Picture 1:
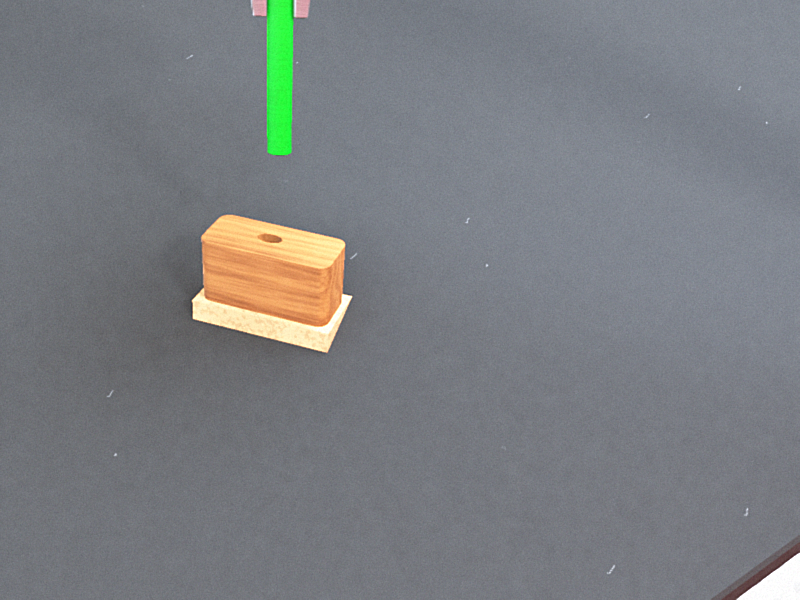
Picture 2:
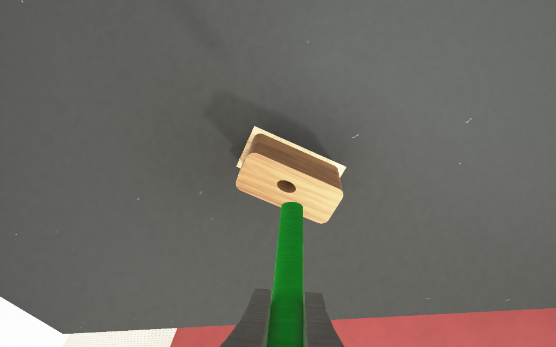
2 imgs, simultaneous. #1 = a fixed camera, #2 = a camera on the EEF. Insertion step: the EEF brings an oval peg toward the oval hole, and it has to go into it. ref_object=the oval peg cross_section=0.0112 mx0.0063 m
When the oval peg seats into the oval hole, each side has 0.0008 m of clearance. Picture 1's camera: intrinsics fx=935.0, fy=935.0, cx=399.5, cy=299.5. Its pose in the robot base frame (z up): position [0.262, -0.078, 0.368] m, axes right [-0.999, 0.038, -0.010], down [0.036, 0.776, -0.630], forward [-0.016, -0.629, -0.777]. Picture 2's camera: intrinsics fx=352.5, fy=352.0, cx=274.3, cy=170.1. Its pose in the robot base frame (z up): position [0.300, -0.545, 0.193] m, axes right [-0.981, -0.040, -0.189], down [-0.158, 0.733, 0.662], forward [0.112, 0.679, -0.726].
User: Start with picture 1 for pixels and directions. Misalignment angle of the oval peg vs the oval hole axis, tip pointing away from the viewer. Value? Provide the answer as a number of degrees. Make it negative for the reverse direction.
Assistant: 0
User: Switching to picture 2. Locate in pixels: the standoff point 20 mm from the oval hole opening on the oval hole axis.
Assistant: (284, 203)
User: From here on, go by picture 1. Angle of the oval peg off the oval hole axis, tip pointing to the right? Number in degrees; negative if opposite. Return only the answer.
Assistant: 0
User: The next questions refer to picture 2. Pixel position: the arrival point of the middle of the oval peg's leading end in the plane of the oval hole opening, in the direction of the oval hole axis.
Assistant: (293, 171)
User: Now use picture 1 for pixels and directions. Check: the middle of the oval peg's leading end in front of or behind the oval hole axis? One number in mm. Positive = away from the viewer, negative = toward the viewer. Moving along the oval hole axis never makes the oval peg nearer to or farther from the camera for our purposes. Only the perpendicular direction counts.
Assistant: 11
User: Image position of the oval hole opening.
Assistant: (269, 238)
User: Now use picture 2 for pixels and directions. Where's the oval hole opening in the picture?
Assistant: (286, 186)
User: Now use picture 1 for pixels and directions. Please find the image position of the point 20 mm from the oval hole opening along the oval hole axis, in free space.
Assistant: (269, 201)
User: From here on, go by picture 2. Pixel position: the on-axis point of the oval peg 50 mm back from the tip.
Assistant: (288, 274)
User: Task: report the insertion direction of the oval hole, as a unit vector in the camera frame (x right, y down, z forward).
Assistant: [0.07, -0.44, 0.89]
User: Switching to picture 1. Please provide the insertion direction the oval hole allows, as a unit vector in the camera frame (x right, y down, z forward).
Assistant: [-0.08, 0.82, 0.56]
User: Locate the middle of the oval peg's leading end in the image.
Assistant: (279, 153)
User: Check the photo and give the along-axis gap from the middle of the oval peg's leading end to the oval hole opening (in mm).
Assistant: 40 mm
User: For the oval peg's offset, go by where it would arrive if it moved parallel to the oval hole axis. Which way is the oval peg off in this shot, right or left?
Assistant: It's off to the right.
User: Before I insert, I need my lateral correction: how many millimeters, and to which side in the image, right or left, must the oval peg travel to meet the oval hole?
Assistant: 4 mm, left
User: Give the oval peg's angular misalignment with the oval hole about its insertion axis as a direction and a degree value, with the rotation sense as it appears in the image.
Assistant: anticlockwise 23 deg
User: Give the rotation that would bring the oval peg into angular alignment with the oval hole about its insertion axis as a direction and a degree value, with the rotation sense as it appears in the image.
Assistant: clockwise 23 deg
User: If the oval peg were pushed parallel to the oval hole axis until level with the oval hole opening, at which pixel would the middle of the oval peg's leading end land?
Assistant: (278, 227)
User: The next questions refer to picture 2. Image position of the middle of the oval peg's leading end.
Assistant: (292, 206)
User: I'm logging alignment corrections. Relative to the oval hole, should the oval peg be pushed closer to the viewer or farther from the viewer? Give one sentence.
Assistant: It should be pushed farther from the viewer.
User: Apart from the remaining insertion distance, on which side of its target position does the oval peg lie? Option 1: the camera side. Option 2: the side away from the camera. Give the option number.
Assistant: 1
